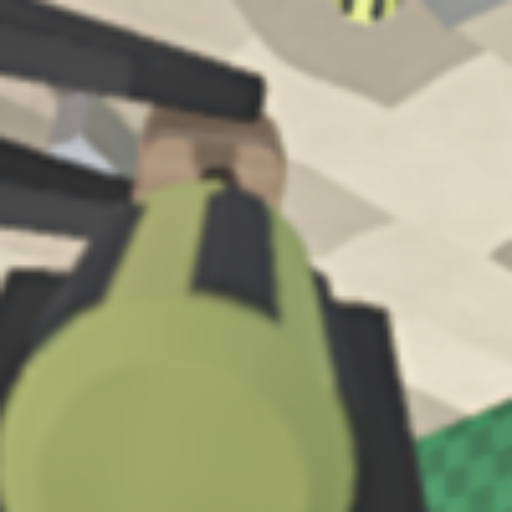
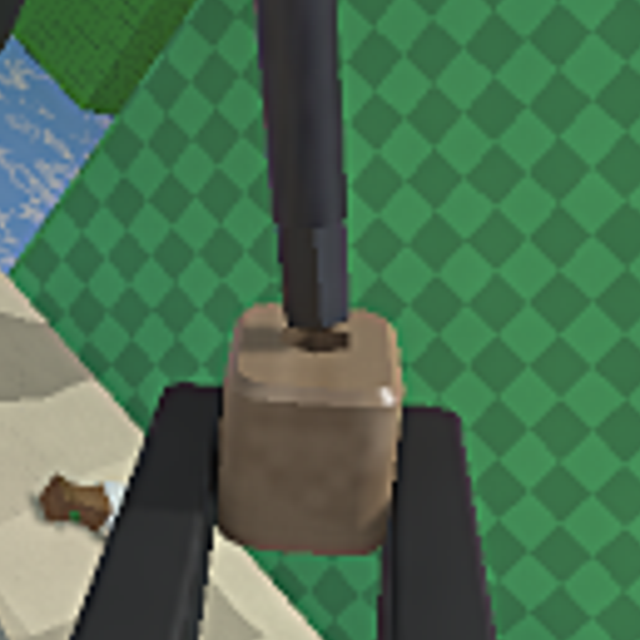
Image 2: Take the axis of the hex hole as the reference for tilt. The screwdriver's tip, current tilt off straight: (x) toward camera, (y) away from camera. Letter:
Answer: y
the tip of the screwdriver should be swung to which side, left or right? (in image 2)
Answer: left
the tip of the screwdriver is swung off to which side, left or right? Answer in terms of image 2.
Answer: right
